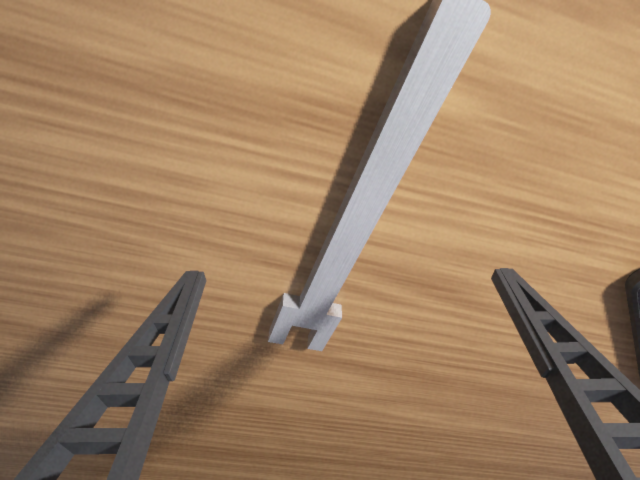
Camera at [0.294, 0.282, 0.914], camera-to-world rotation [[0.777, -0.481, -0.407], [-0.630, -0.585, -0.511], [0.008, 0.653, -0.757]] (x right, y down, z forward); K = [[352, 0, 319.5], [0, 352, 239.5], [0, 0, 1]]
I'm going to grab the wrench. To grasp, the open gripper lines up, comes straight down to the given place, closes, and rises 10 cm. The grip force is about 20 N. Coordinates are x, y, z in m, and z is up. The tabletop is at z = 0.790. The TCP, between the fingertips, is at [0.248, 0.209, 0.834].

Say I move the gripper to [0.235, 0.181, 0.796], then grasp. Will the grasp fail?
No
